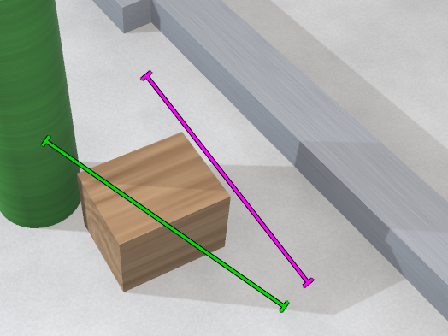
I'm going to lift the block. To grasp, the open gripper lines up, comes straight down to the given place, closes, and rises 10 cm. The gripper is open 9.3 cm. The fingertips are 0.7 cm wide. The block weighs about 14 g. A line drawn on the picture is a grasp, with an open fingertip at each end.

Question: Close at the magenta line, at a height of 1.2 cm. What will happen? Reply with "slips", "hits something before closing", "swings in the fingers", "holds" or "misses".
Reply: misses
